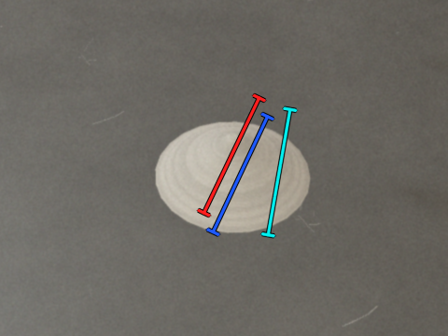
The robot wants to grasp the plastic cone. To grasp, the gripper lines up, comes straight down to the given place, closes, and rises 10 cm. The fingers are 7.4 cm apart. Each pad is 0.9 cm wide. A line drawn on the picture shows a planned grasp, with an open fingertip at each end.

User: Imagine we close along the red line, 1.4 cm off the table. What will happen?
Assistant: It slips out of the fingers as they lift.
